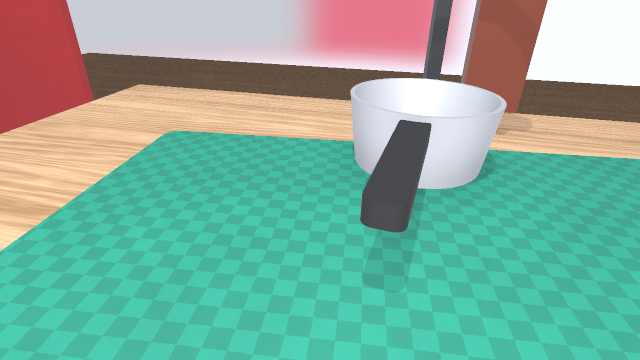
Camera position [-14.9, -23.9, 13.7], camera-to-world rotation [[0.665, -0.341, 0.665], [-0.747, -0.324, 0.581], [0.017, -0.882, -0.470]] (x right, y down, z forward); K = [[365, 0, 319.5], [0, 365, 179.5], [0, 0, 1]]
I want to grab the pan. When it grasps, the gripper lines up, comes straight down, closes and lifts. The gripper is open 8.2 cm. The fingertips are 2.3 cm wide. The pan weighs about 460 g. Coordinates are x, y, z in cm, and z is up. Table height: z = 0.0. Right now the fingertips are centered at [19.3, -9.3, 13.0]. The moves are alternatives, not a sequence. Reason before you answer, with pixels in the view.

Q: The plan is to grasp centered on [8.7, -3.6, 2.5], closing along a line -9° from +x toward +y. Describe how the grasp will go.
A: Open fingertips: [286, 137] and [357, 118]
Their height above the table: 2.5 cm
Way in: a finger hits the pan at [362, 83].
Answer: A finger hits the pan on the way in.

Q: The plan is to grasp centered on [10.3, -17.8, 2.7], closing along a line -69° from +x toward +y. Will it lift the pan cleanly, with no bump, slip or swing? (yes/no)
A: Open fingertips: [431, 157] and [559, 177]
Their height above the table: 2.7 cm
Way in: a finger hits the pan at [437, 118].
Answer: no
